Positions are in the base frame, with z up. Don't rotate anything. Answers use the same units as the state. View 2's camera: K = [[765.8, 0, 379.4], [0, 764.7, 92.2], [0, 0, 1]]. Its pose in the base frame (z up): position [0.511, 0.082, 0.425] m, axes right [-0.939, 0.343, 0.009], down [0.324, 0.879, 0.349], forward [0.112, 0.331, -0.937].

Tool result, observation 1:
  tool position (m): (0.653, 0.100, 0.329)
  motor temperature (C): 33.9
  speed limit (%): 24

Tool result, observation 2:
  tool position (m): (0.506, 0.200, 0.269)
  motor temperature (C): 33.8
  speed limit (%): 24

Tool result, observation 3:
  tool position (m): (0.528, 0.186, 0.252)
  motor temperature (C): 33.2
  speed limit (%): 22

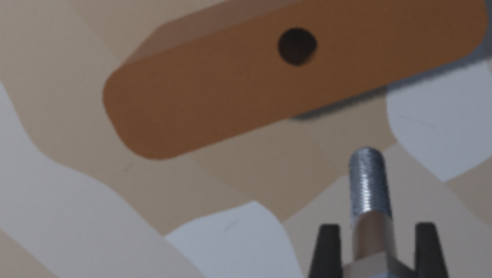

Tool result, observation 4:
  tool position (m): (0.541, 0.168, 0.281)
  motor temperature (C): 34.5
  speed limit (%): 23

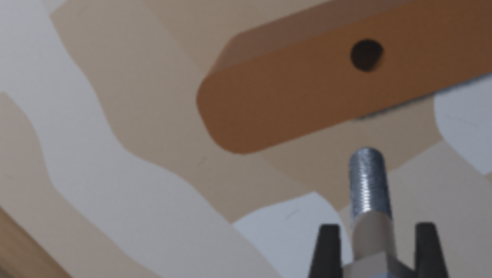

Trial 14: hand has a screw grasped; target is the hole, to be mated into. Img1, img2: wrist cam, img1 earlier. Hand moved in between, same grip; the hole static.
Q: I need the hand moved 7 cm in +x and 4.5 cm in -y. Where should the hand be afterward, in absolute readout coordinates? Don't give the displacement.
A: (0.611, 0.123, 0.281)
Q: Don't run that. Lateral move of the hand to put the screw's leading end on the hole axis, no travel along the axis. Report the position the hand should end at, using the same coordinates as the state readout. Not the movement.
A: (0.535, 0.151, 0.281)
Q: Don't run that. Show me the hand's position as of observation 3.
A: (0.528, 0.186, 0.252)
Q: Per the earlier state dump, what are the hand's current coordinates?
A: (0.541, 0.168, 0.281)
